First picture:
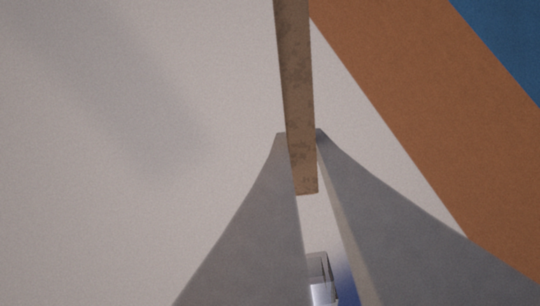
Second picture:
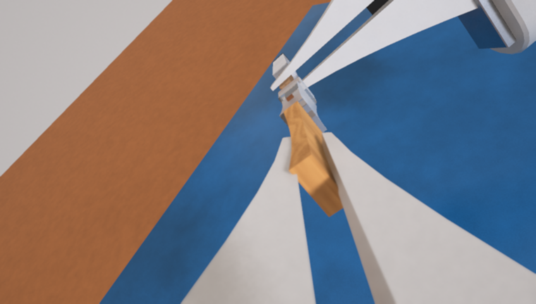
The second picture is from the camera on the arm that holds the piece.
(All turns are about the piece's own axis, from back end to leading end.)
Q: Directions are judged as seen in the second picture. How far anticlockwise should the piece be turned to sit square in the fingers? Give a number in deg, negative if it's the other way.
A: -31
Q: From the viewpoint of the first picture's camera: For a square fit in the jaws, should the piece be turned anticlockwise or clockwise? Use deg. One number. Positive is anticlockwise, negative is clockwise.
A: 31
